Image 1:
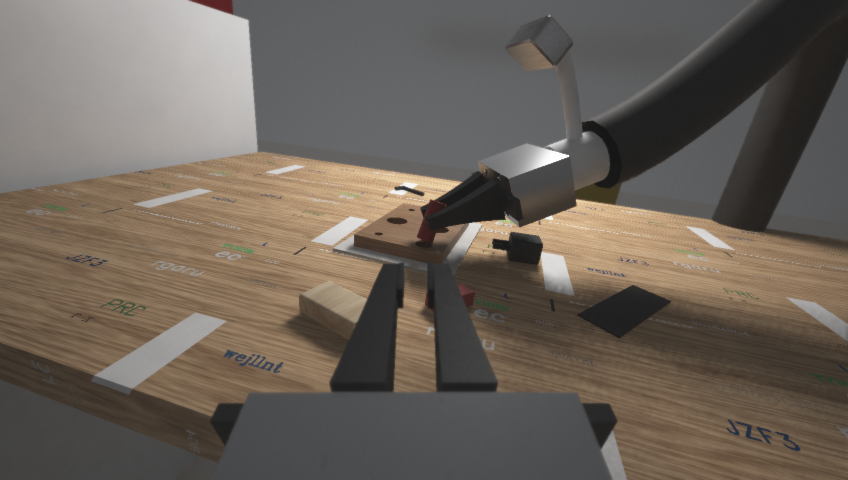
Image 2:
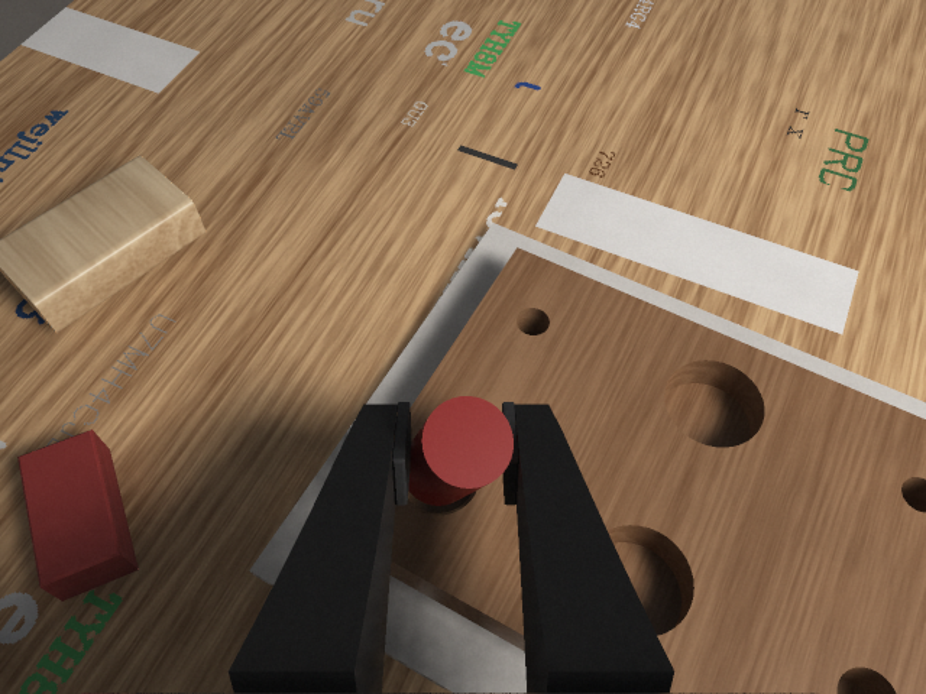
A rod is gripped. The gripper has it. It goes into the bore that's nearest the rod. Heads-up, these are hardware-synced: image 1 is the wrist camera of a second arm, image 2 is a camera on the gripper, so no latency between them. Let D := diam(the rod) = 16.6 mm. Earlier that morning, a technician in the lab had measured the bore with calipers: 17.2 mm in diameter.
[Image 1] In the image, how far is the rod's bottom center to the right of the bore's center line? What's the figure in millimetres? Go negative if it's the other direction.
0.0
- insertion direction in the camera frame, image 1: [-0.10, 0.93, 0.37]
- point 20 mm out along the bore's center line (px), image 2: x=436, y=437
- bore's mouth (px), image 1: x=424, y=243
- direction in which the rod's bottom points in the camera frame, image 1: [-0.34, 0.93, 0.14]
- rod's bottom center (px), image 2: x=438, y=468
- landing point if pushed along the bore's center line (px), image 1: x=424, y=243
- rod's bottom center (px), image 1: x=424, y=239
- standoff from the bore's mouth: 4.4 mm
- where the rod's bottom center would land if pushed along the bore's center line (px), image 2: x=438, y=476
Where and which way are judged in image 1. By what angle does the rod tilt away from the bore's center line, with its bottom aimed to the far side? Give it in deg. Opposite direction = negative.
-14
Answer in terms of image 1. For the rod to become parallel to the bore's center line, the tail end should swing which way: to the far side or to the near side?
near side
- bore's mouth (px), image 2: x=438, y=475
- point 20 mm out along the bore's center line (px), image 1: x=426, y=224
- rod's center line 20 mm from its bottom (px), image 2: x=451, y=456
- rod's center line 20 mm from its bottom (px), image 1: x=431, y=220
